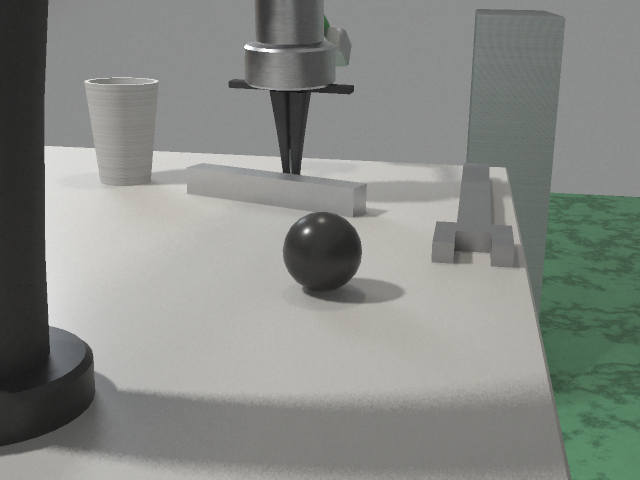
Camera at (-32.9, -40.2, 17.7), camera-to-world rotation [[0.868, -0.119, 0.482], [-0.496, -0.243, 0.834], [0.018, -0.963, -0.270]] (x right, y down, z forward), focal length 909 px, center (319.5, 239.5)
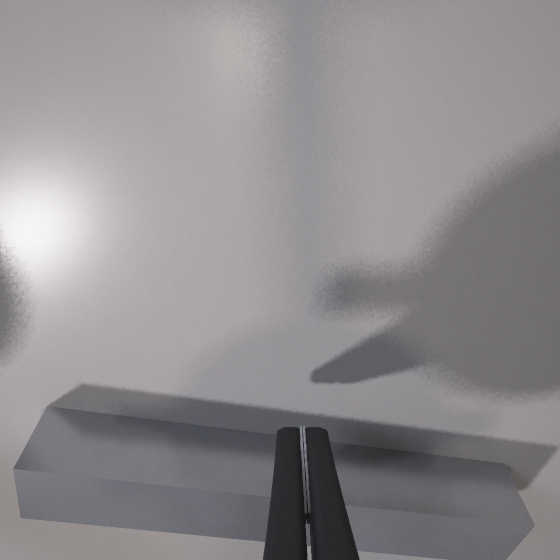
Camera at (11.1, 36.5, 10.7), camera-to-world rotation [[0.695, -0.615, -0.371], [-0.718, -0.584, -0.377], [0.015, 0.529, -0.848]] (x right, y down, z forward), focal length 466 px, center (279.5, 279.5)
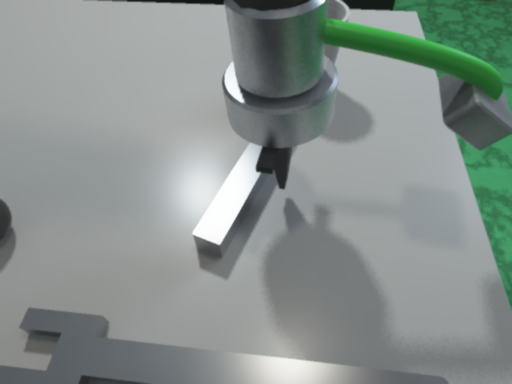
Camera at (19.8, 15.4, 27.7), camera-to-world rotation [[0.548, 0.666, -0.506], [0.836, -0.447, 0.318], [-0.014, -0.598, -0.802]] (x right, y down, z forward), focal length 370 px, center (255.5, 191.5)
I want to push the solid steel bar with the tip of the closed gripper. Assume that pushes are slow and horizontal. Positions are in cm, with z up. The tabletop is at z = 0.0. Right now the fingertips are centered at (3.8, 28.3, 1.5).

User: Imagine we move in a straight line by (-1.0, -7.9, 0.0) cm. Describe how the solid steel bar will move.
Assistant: It slides, and turns clockwise by about 20° (seen from above).
